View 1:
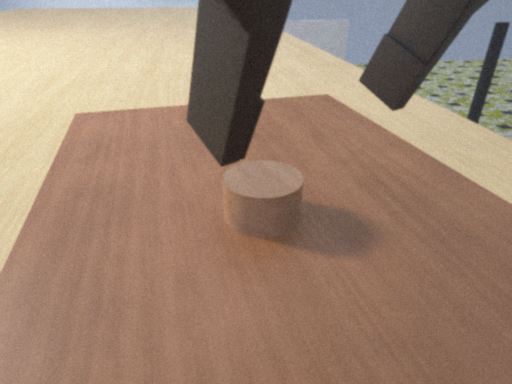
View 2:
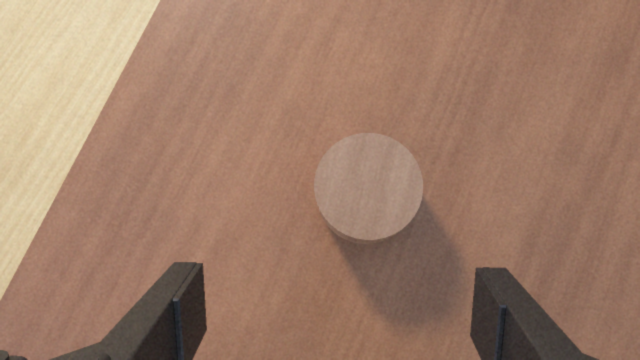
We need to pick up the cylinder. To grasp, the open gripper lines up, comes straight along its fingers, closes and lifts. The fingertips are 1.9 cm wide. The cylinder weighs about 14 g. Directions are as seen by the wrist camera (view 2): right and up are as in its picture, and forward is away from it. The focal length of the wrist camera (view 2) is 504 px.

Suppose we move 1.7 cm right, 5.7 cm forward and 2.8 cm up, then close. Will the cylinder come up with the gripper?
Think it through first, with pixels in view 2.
Open fingertips: (286, 186) and (471, 188)
Their height above the table: 1.3 cm
Way in: clear.
The fingers overlap it by 1.4 cm from their tips.
Width at the pads: 3.7 cm
Once gripped, the pads press on it head-on.
Weight: about 14 g
Center of mass: (366, 190)
The pads can hold that.
Answer: Yes.
